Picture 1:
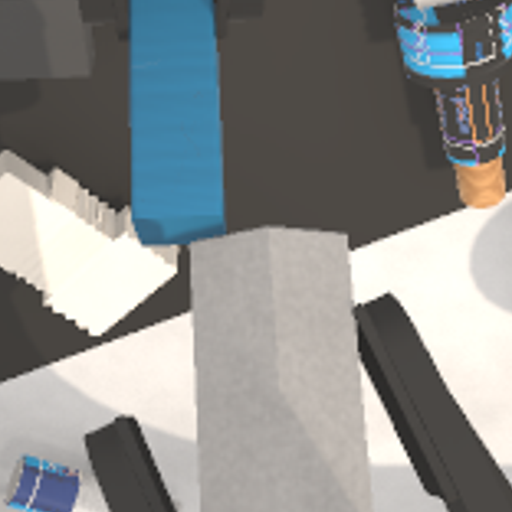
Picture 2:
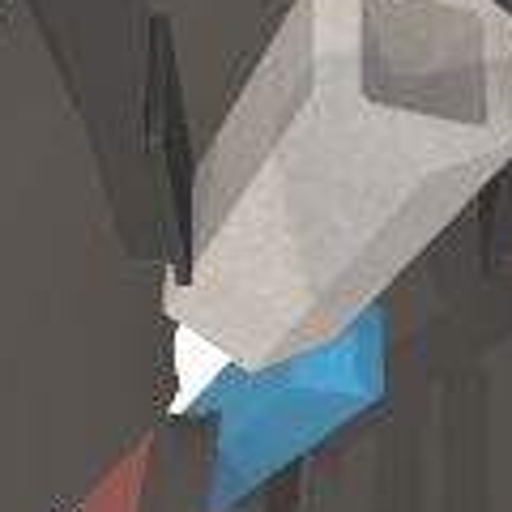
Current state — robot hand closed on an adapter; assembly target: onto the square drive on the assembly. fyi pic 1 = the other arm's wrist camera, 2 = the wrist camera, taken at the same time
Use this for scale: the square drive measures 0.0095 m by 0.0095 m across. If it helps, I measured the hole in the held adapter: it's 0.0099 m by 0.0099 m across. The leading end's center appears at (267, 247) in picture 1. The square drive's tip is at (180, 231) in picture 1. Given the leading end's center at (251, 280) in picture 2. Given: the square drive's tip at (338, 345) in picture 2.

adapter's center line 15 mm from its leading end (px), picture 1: (277, 385)
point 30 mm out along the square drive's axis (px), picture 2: (477, 226)
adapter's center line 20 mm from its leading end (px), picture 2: (326, 183)
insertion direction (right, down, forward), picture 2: [-0.42, 0.26, 0.87]
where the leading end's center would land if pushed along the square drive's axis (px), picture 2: (248, 283)
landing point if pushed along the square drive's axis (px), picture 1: (267, 240)

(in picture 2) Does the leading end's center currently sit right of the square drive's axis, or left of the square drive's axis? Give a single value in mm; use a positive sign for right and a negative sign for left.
-9.3

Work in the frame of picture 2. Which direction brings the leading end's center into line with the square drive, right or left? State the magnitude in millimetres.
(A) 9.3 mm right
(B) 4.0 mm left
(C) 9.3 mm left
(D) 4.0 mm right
A

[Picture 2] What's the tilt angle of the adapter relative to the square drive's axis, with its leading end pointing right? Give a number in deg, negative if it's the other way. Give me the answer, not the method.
0

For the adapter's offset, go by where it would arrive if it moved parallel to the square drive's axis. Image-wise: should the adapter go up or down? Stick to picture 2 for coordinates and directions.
Down

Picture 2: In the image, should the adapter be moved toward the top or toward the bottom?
Bottom

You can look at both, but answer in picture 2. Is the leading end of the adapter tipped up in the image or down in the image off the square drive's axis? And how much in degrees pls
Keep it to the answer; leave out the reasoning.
3° down

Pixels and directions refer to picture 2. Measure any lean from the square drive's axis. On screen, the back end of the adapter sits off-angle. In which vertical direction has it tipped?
Up

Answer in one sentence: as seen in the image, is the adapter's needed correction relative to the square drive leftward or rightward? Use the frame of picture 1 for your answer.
Its needed correction is leftward.

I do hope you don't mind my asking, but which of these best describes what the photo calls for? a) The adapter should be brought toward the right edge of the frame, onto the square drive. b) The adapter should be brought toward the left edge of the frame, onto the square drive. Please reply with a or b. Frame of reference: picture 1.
b
